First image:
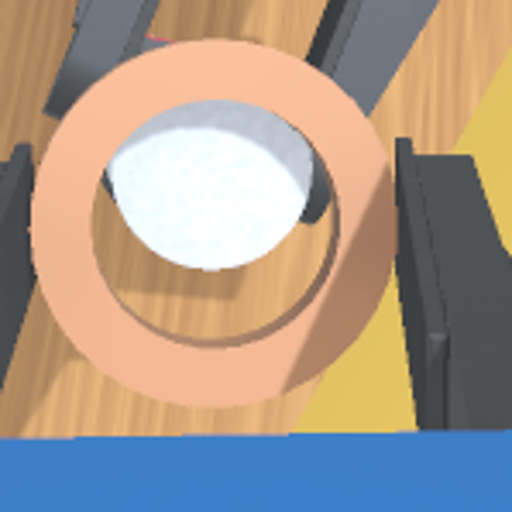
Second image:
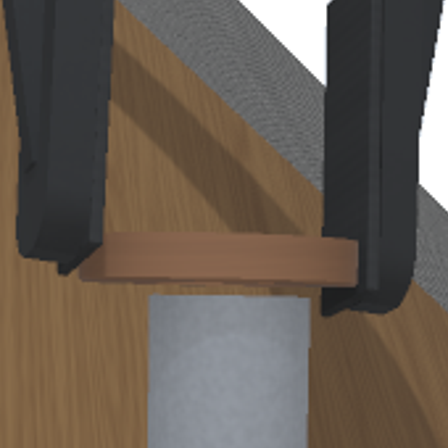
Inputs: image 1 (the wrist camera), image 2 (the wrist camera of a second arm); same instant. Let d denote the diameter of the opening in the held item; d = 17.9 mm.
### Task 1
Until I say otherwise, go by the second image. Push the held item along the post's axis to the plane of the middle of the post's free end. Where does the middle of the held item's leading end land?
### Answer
(218, 296)

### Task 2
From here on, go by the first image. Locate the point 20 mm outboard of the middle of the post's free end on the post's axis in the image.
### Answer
(238, 195)

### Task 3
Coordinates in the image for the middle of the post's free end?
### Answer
(212, 169)

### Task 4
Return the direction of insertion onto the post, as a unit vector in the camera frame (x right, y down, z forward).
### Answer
[-0.13, -0.04, 0.99]

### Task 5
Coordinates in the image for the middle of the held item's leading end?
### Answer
(211, 218)

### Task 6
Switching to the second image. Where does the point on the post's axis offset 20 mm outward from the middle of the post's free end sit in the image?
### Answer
(233, 76)

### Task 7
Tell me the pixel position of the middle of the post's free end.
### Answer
(229, 296)

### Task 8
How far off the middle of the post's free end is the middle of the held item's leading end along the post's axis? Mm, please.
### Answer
1.1 mm

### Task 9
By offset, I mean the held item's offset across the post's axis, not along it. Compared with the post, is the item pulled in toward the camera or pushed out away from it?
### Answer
Pushed out

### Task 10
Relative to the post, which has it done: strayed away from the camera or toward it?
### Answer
away

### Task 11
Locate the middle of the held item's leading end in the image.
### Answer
(218, 284)

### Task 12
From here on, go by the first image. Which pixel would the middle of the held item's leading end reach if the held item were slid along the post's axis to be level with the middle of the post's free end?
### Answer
(210, 216)

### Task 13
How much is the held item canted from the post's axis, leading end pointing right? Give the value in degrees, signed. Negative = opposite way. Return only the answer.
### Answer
0.0
